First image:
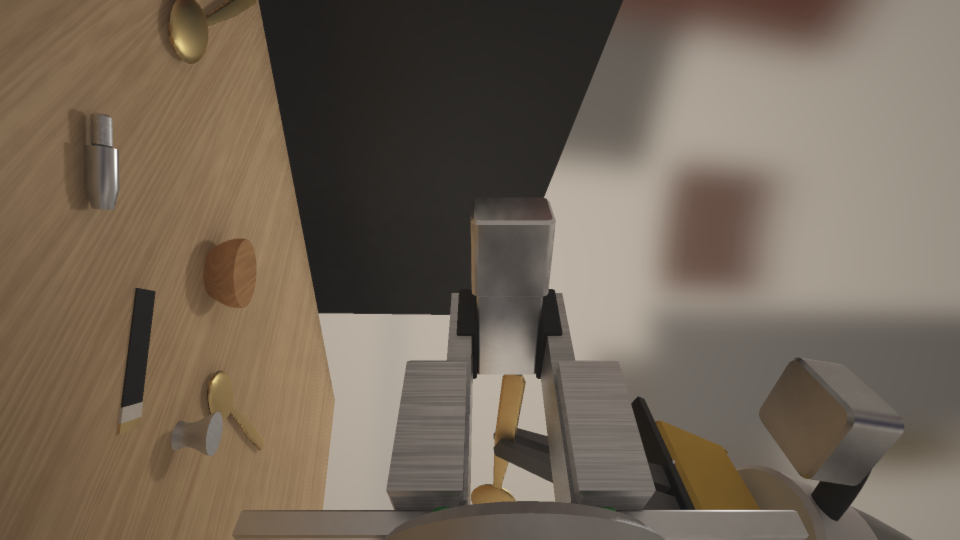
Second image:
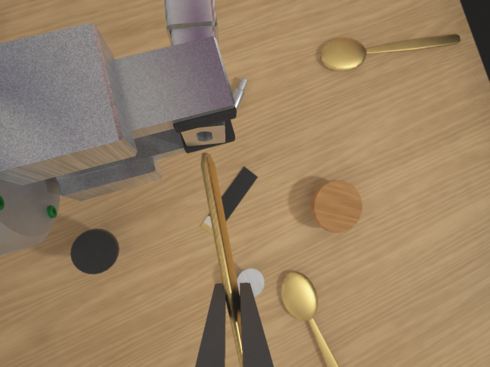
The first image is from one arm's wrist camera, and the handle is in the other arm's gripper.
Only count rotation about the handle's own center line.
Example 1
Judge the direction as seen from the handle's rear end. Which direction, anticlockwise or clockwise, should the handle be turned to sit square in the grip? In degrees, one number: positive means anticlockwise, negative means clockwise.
-16
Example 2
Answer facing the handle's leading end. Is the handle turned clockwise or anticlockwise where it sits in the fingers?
Clockwise
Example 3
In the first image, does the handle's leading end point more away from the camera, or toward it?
Toward
